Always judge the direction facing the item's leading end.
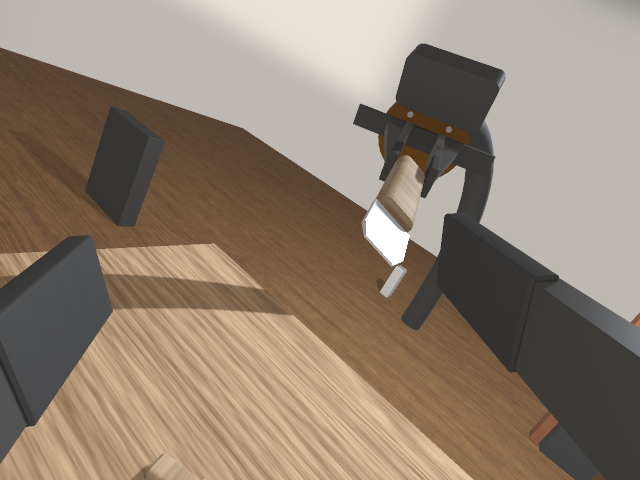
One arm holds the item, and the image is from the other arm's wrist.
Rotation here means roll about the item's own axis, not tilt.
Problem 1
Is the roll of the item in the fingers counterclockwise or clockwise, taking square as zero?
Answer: clockwise
